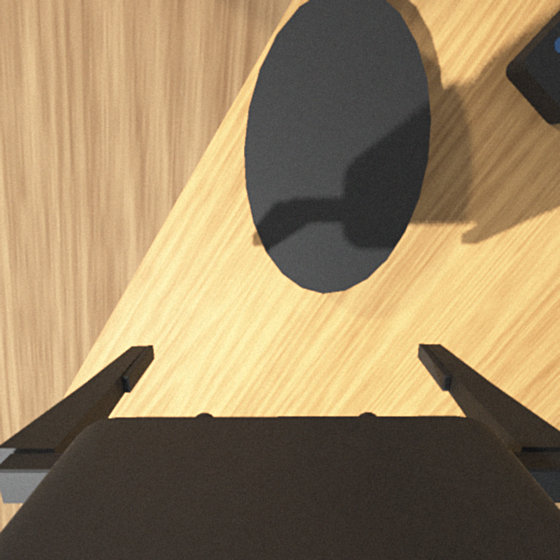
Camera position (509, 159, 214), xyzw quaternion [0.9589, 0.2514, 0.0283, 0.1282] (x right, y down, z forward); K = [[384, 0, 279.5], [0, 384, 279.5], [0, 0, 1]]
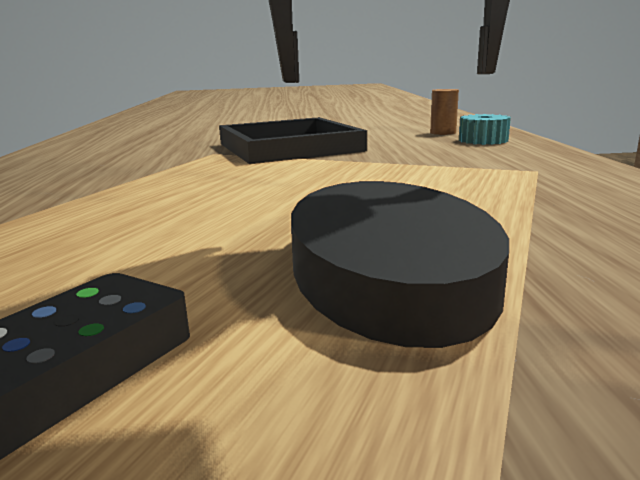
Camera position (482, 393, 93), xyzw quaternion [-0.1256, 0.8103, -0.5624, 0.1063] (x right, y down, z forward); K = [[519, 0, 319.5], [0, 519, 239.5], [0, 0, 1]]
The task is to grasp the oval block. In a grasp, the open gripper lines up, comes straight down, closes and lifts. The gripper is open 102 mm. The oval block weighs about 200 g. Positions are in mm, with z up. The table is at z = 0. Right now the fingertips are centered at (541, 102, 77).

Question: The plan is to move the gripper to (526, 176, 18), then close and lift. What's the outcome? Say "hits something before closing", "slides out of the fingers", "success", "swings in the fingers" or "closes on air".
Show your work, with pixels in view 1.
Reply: Open fingertips: (228, 164) and (437, 162)
Their height above the table: 18 mm
Way in: clear.
The fingers overlap it by 6 mm from their tips.
Width at the pads: 86 mm
Once gripped, the pads press on it head-on.
Weight: about 200 g
Center of mass: (333, 155), 4 mm horizontally from the middle of where it's gripped
The pads can hold that.
Answer: success
